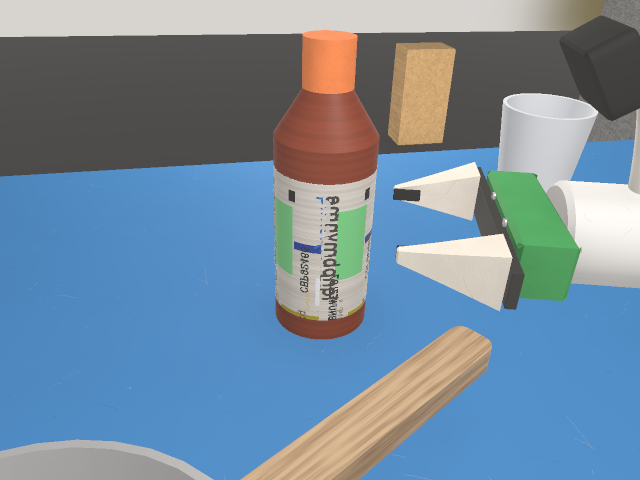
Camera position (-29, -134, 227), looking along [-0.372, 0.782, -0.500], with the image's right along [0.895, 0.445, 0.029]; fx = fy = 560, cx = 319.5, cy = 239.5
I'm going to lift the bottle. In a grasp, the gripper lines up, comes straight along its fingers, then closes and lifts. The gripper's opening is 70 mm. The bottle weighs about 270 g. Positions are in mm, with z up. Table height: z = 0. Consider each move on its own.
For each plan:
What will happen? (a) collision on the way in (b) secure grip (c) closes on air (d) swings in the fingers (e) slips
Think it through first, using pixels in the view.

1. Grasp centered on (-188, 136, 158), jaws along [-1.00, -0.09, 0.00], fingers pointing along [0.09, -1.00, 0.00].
Open fingertips: (218, 53) and (335, 67)
Their height above the table: 158 mm
Way in: a finger hits the bottle at (343, 57).
Answer: a

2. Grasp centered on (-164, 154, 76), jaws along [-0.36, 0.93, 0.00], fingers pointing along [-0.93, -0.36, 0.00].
Open fingertips: (318, 220) and (328, 172)
Their height above the table: 76 mm
Way in: a finger hits the bottle at (363, 218).
Answer: a

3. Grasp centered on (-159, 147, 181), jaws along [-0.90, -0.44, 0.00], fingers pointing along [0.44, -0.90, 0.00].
Open fingertips: (266, 15) and (400, 19)
Their height above the table: 181 mm
Way in: clear.
Between the pads: nothing. They close 3 mm to the side of it.
Answer: c
